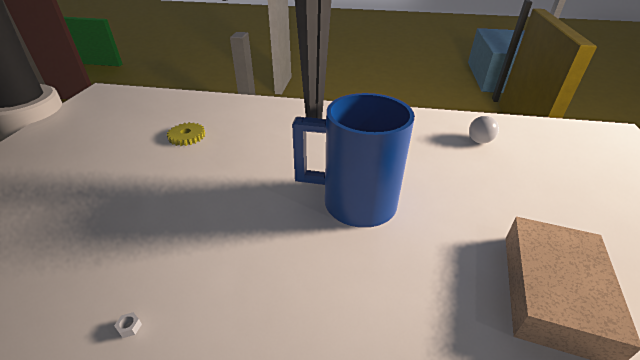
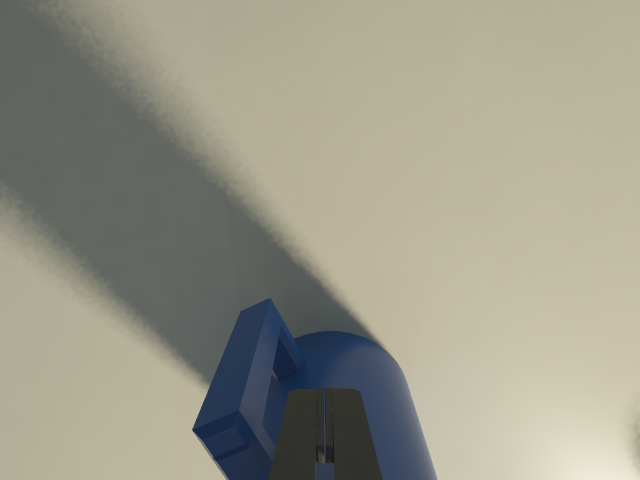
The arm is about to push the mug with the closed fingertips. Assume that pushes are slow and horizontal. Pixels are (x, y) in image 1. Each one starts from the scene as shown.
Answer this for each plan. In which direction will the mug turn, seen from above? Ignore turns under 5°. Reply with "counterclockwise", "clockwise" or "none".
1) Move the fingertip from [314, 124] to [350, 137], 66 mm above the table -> none
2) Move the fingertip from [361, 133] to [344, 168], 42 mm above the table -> counterclockwise
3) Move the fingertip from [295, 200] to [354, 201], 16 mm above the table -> counterclockwise
